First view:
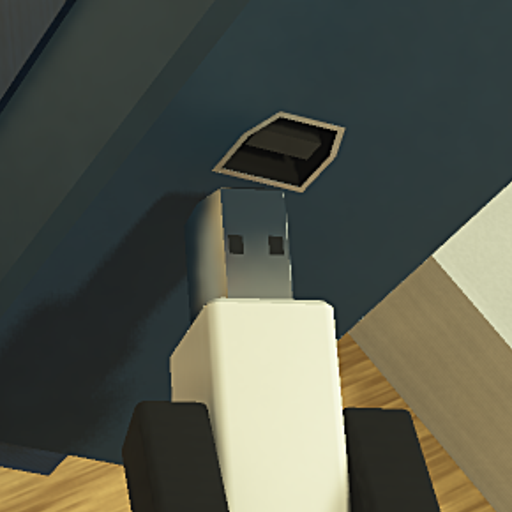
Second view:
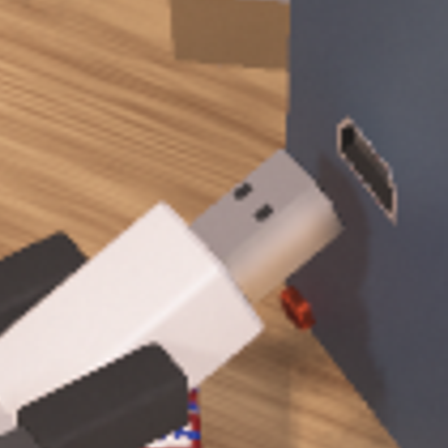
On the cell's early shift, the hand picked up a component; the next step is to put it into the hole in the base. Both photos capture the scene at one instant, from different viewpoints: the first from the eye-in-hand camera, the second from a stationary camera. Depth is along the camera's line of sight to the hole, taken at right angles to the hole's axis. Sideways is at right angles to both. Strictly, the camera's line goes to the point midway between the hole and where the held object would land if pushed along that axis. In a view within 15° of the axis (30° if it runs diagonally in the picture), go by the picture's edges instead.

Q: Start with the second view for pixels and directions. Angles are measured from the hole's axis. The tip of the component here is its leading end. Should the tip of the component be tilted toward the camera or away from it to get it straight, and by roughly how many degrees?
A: Away from the camera, 9°
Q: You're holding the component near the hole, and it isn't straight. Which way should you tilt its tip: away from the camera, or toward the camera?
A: away
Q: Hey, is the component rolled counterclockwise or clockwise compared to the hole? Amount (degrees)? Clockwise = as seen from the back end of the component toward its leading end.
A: 16° counterclockwise
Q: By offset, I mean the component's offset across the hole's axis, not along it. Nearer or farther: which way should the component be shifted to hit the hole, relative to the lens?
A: Nearer
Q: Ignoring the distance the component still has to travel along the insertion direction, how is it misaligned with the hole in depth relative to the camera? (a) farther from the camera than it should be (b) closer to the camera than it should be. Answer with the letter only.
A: a
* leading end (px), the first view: [238, 206]
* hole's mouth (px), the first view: [284, 151]
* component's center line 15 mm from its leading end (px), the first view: [250, 359]
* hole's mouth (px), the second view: [367, 165]
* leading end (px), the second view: [311, 183]
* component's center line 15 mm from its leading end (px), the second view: [190, 284]
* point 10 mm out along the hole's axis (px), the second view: [280, 221]
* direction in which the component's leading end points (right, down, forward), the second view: [0.77, -0.64, -0.04]
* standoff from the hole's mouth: 4.2 mm
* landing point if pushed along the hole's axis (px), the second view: [347, 160]
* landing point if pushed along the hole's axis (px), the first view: [233, 169]
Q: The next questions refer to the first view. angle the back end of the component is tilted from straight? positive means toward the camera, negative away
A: -11°
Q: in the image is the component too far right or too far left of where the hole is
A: too far left
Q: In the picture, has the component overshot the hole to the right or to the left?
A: It has overshot to the left.
